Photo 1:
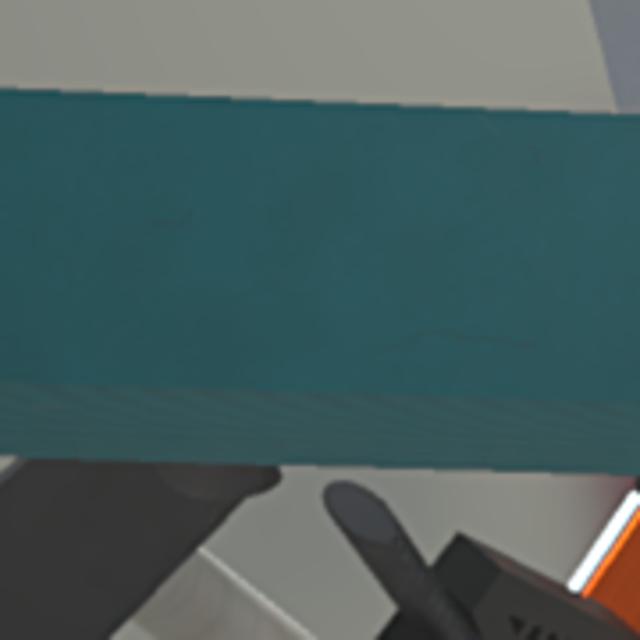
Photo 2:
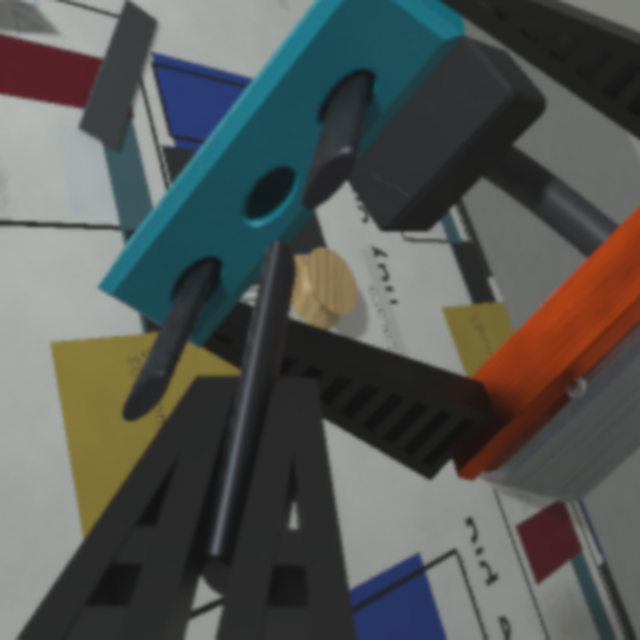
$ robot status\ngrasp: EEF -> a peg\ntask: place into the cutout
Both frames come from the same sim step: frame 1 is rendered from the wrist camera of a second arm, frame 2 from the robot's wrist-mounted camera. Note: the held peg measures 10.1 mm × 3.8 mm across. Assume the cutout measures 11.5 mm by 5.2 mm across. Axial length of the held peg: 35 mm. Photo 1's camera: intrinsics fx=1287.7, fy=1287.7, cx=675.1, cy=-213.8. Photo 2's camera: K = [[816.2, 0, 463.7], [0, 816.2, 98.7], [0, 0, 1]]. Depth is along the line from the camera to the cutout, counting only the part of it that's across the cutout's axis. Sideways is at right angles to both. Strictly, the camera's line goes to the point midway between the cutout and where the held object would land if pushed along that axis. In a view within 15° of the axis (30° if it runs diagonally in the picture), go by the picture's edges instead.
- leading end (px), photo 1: (359, 511)
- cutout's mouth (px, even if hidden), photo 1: (440, 367)
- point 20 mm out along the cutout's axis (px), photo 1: (455, 458)
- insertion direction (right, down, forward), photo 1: [0.07, -0.71, -0.71]
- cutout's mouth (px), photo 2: (269, 196)
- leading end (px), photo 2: (281, 263)
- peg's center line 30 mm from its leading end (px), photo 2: (231, 523)
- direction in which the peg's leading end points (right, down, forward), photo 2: [-0.01, -0.67, 0.74]
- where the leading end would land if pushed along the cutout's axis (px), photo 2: (311, 163)
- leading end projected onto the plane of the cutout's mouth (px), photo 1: (316, 388)

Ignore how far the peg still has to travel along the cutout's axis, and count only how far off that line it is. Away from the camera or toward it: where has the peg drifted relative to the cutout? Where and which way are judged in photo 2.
Toward it

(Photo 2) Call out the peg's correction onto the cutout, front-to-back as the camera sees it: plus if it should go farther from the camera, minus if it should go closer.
+7.6 mm

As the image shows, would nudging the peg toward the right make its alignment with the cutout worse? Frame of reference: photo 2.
Yes

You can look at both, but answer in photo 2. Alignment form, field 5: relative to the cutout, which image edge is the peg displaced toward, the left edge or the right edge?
Right edge

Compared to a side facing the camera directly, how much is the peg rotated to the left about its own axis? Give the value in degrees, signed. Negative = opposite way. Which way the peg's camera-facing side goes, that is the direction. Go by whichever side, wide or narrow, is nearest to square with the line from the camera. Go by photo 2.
10

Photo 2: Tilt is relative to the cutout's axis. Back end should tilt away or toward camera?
toward

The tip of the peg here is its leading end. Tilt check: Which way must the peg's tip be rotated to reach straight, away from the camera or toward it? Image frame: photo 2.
The tip must be rotated 21° away from the camera.

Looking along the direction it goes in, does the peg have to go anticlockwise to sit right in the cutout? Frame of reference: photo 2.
No

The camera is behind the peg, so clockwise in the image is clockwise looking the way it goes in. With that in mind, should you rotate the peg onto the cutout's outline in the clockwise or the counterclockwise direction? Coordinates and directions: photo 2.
Rotate it in the clockwise direction.

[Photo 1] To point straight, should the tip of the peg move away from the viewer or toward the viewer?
toward
